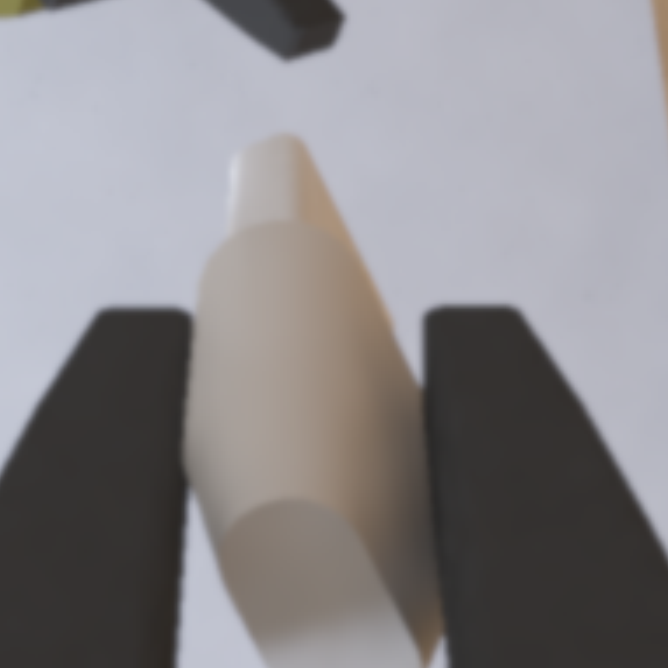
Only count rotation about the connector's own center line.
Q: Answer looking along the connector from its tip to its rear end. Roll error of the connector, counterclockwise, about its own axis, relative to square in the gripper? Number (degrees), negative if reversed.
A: -24

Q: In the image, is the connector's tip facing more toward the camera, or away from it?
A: away
